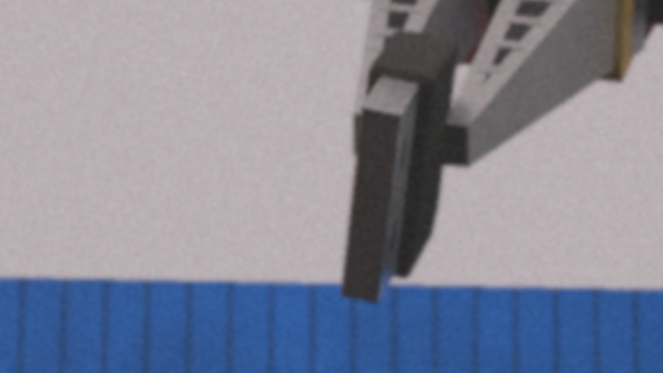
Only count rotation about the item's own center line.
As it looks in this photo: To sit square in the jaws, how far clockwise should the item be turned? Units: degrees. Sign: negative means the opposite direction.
-6
